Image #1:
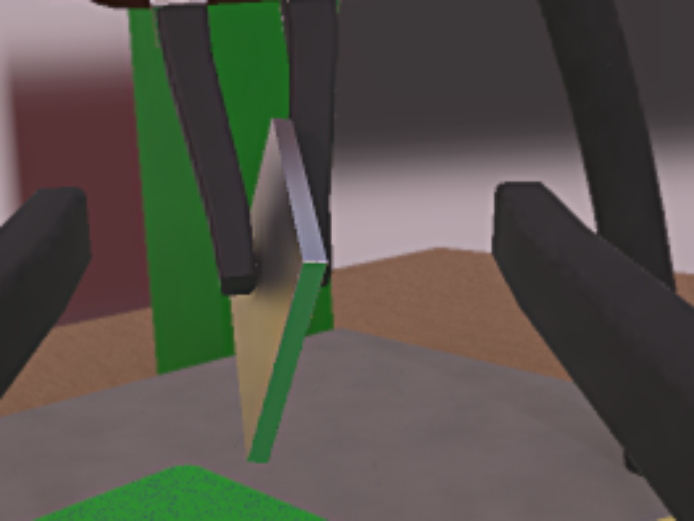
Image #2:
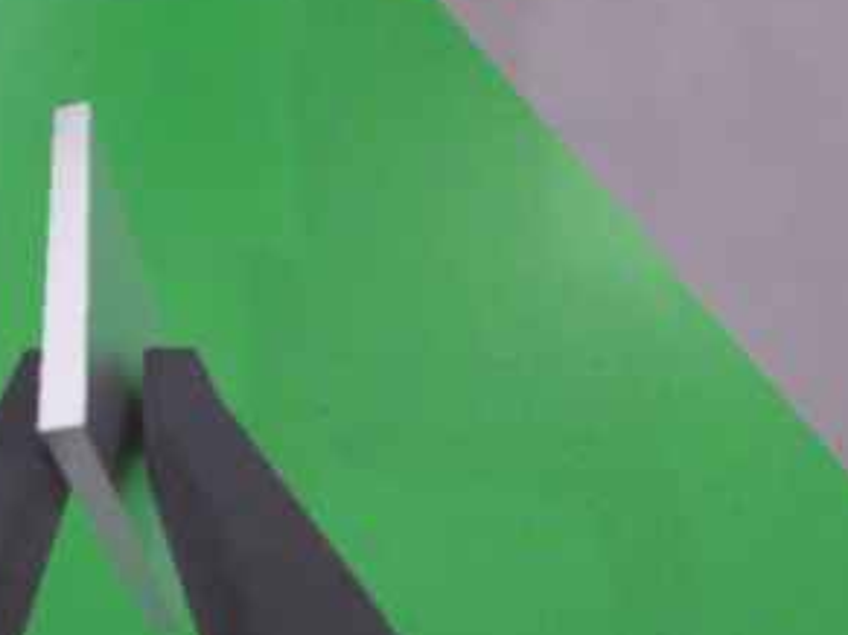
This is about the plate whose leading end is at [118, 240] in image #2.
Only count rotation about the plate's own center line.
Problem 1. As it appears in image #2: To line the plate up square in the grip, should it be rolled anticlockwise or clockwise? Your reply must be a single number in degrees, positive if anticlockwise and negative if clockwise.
-13.4
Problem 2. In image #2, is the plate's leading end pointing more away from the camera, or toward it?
away
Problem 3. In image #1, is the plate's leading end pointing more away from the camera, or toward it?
toward
